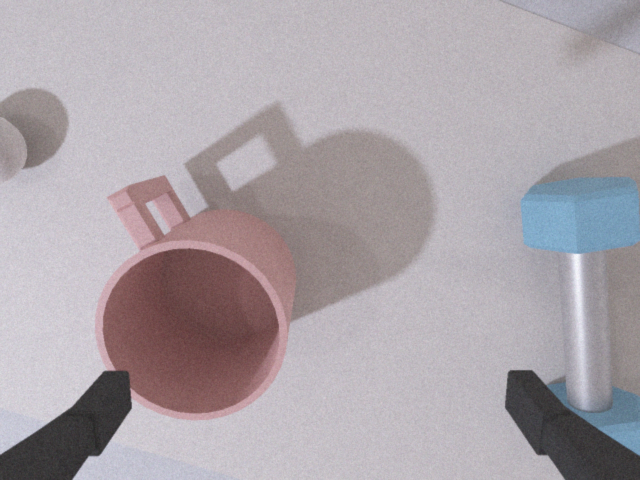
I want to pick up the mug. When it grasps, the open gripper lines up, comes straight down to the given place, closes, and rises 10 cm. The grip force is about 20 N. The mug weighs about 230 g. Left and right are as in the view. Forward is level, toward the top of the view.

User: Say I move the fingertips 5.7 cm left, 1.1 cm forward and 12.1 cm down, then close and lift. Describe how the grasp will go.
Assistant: It's held firmly, and lifts cleanly.

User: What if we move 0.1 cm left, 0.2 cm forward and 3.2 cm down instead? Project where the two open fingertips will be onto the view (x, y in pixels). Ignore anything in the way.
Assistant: [164, 331] and [462, 330]

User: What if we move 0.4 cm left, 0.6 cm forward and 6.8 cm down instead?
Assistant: [186, 283] and [430, 283]
